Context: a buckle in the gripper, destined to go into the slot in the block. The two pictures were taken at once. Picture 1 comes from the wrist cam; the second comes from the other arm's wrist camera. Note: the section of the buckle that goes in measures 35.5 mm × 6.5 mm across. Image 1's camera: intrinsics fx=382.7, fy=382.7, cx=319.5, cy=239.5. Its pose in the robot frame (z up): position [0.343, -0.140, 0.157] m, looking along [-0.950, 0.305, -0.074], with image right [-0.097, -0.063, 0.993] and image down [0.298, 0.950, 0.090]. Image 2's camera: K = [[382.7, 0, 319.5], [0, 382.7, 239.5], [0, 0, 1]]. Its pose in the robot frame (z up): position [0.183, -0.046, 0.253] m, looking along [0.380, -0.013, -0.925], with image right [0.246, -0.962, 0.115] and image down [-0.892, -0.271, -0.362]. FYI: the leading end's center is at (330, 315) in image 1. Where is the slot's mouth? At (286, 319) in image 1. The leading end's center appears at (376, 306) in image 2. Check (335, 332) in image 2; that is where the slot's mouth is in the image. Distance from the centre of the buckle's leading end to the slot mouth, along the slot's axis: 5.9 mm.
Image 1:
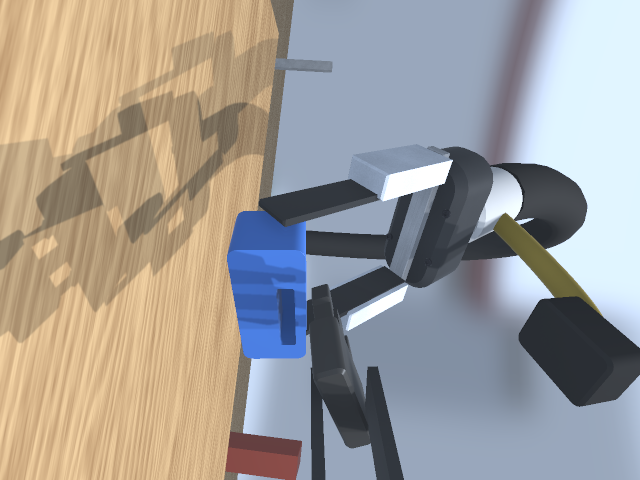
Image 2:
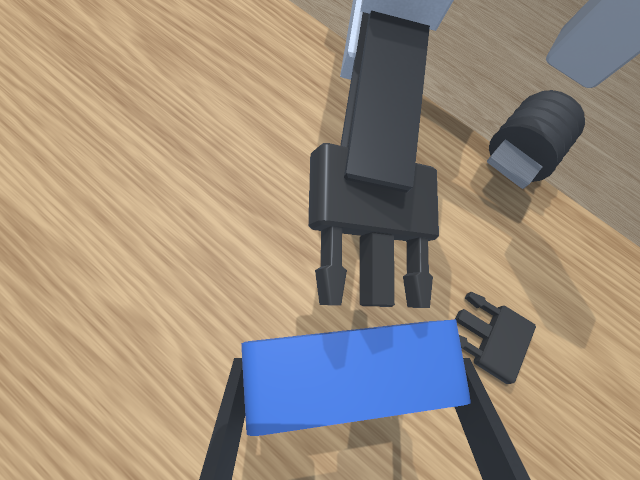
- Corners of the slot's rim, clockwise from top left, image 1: (276, 288), (294, 288), (296, 345), (280, 345)
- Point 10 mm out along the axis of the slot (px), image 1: (285, 339)
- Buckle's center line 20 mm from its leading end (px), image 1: (337, 356)
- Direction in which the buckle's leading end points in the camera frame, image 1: [-0.08, -0.53, 0.84]
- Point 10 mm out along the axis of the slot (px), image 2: (331, 300)
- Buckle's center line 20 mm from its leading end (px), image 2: (376, 234)
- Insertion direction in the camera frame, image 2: [0.11, 0.97, -0.22]
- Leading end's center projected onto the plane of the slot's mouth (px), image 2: (379, 328)
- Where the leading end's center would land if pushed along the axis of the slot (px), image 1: (330, 304)
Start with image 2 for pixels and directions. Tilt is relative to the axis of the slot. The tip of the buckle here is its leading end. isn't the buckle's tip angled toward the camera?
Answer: no
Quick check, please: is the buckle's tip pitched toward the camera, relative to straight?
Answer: No
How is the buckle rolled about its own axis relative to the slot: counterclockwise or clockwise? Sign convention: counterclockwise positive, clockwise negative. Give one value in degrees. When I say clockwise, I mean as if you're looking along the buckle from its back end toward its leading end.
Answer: 18
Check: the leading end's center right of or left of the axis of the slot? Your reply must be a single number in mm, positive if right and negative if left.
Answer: 13
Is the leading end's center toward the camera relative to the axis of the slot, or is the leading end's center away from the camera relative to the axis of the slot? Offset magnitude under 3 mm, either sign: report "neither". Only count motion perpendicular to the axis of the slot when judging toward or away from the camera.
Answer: Toward
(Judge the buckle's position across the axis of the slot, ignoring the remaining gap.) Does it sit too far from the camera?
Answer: No.
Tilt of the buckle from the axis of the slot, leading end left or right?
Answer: Left
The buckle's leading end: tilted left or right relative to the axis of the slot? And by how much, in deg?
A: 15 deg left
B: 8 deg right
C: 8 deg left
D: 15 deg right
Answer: C
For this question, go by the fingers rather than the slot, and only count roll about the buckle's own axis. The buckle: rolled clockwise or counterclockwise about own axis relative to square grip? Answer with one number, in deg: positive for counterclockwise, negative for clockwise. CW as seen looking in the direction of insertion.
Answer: 17
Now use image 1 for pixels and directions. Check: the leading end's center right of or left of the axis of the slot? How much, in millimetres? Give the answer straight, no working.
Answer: 18 mm right
